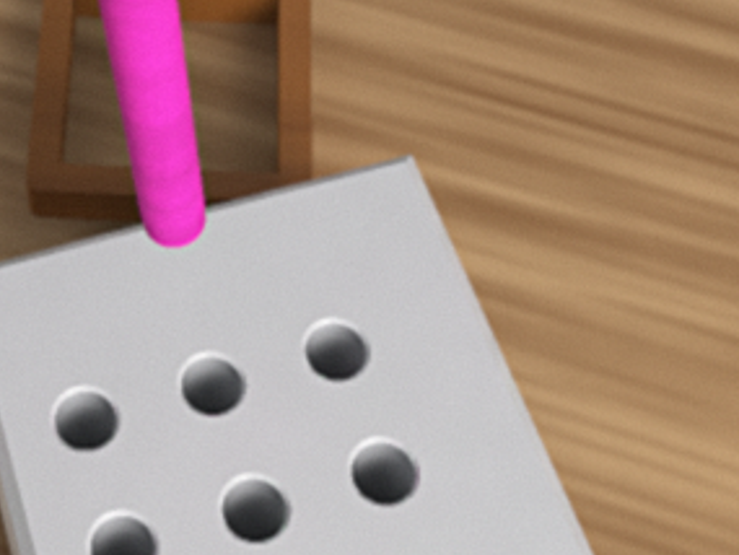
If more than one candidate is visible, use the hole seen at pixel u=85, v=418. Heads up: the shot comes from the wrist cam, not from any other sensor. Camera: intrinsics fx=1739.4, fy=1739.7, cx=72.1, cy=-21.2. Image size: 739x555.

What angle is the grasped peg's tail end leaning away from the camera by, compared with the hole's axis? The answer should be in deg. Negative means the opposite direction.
-1

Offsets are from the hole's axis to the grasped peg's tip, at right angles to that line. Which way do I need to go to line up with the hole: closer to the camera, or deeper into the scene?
Closer to the camera.

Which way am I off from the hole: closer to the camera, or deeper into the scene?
Deeper into the scene.
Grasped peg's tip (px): (174, 219)
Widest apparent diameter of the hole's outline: 62 px
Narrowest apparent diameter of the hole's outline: 59 px
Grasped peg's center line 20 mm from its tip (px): (155, 105)
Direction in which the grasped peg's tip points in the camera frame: [0.12, 0.58, 0.81]
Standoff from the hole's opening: 18 mm
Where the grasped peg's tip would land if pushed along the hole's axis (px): (172, 305)
